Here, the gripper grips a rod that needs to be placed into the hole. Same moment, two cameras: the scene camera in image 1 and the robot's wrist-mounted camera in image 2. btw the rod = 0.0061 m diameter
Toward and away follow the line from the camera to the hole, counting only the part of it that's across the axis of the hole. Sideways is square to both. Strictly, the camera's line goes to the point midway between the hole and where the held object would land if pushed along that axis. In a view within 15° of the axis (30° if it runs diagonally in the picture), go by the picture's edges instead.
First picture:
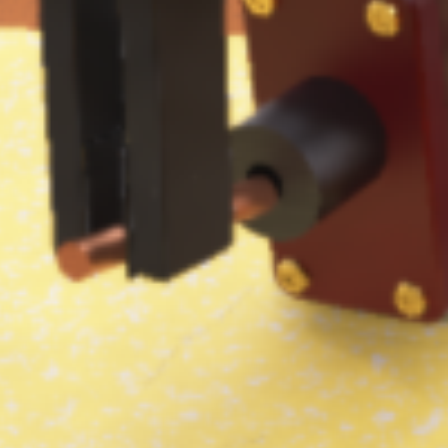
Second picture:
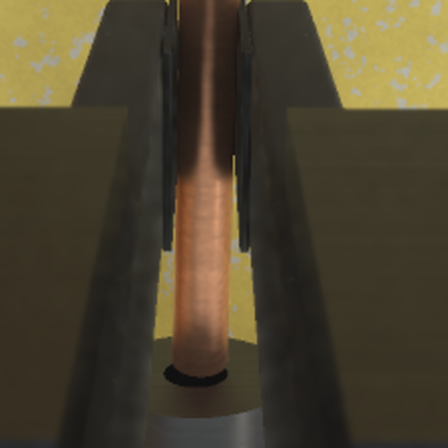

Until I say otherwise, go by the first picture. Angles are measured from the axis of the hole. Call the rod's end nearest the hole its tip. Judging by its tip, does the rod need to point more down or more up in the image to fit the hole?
up
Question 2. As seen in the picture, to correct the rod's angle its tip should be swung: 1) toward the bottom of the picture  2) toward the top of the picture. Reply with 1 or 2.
2
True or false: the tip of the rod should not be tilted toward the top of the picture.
False
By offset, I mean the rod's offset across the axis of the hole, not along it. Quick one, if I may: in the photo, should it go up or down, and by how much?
Up, 1 mm
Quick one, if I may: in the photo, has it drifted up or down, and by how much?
Down, 1 mm
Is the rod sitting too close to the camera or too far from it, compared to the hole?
Too far
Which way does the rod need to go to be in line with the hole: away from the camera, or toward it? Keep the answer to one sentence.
It needs to go toward the camera.
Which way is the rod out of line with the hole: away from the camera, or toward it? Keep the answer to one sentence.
It is out of line away from the camera.
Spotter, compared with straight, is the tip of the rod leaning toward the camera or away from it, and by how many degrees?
Away from the camera, 6.0°
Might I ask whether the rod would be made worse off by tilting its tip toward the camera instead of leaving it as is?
No
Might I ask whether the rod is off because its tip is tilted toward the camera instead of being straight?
No
